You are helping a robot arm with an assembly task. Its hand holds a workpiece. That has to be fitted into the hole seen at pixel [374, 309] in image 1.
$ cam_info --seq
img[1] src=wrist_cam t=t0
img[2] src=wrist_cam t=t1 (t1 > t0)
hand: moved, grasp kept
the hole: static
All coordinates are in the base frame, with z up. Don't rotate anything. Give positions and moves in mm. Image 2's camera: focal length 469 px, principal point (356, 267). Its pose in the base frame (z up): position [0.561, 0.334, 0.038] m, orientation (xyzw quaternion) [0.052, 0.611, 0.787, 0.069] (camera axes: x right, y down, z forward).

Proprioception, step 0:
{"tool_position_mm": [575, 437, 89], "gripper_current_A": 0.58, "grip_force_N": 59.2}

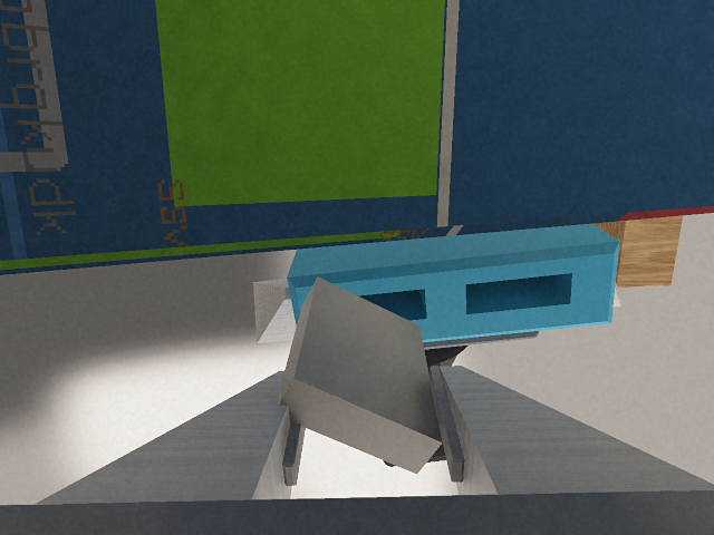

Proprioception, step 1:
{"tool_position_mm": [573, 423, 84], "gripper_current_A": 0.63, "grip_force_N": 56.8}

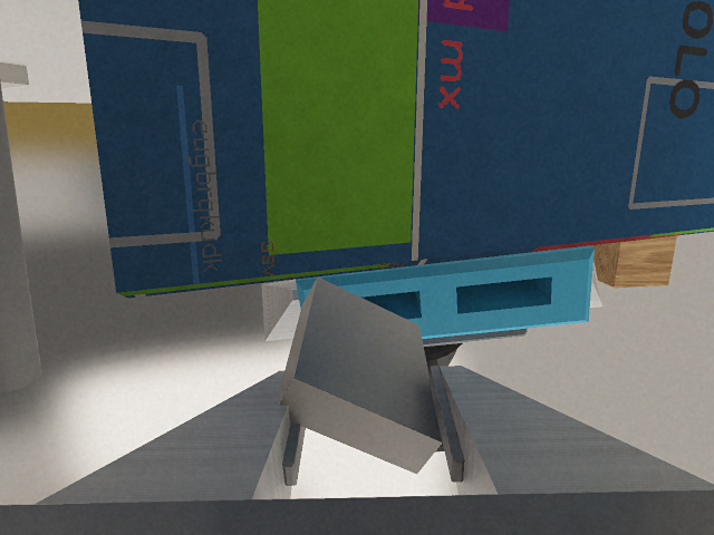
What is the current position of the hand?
[573, 423, 84]
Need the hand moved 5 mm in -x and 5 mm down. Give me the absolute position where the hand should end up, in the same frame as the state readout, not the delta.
[568, 423, 79]
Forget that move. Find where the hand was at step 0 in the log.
[575, 437, 89]
